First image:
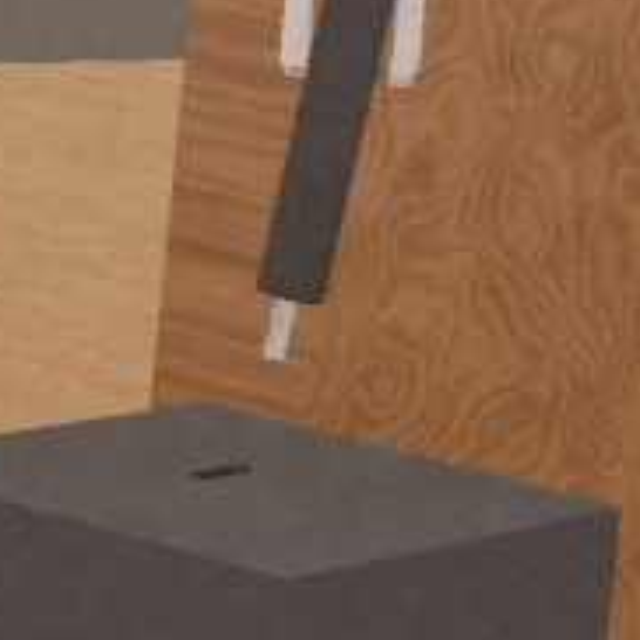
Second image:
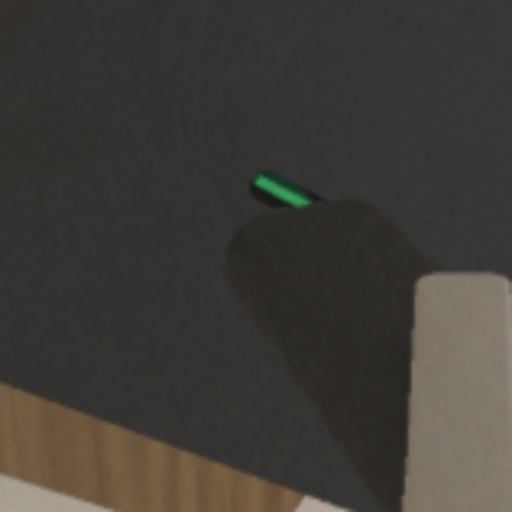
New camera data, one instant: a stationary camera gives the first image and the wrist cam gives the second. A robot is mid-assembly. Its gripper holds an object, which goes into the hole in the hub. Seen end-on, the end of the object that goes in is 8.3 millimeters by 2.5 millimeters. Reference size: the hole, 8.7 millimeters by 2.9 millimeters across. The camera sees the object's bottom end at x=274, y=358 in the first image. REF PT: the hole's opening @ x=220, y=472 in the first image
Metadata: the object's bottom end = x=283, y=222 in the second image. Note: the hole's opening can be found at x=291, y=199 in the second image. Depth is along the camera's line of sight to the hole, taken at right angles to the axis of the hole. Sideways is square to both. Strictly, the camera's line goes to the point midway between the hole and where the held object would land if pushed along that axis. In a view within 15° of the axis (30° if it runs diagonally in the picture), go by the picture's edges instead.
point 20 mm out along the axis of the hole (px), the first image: x=238, y=289
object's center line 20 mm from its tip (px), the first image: x=316, y=178
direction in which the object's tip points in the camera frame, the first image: [-0.22, 0.97, -0.03]
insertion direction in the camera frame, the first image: [-0.11, 0.99, 0.08]
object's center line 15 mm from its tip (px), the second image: x=341, y=291
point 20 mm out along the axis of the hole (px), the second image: x=389, y=305
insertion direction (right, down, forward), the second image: [-0.45, -0.53, 0.72]
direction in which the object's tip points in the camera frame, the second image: [-0.36, -0.44, 0.82]
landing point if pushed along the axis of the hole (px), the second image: x=230, y=162
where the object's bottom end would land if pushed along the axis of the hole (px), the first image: x=263, y=465

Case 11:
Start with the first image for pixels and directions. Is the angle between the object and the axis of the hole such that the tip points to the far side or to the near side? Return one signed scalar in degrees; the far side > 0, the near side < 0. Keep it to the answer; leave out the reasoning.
-5

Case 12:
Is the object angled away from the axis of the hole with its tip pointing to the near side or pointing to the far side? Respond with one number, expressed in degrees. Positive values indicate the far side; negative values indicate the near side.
-5

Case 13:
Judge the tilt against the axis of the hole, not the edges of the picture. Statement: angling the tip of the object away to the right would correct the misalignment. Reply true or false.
true

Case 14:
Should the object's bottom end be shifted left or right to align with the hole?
left

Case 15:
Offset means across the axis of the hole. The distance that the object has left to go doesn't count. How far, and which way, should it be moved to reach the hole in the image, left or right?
4.5 mm left

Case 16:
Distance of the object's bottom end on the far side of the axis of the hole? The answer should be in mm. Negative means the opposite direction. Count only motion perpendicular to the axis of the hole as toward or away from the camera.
5.1

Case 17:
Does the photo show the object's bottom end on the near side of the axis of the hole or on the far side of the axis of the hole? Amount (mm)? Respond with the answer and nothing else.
5.1 mm to the far side

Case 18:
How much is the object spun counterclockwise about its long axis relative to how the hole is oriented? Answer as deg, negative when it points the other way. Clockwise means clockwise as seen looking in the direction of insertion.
39
